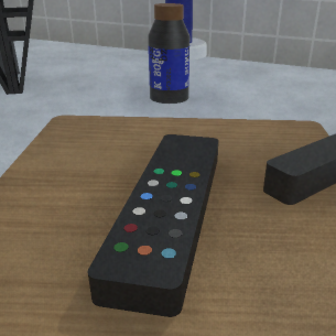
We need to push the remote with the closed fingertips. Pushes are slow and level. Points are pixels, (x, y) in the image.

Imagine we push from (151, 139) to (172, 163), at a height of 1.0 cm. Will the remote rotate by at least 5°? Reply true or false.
true
